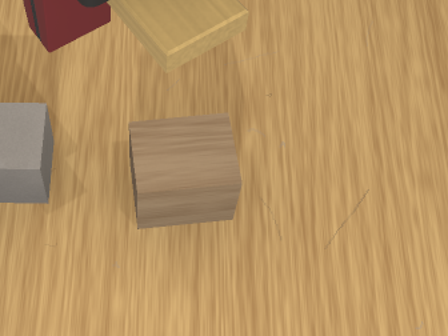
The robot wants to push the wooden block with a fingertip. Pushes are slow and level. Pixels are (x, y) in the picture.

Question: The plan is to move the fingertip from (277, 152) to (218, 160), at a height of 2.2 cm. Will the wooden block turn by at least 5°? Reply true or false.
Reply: false

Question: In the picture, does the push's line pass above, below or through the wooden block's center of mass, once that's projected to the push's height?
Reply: Through it

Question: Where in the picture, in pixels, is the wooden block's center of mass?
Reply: (182, 172)

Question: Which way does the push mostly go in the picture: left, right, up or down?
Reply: left
